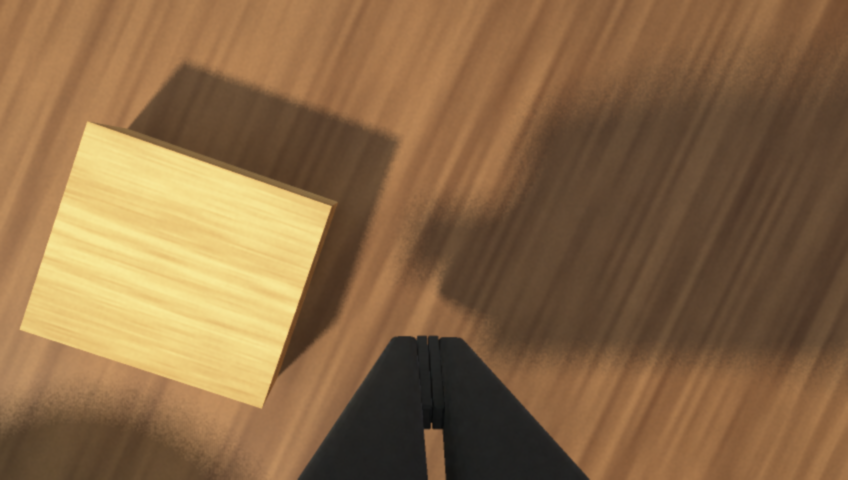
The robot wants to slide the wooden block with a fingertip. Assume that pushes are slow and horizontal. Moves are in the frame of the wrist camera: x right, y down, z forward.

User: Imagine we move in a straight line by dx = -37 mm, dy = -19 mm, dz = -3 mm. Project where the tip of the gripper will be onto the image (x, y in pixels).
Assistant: (232, 249)

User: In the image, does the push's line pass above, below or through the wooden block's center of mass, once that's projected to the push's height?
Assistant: Above it

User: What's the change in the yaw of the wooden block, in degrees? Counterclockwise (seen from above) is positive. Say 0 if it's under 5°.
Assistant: 9

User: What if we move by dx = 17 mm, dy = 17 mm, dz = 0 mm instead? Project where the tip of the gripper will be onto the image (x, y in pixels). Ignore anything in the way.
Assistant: (513, 435)
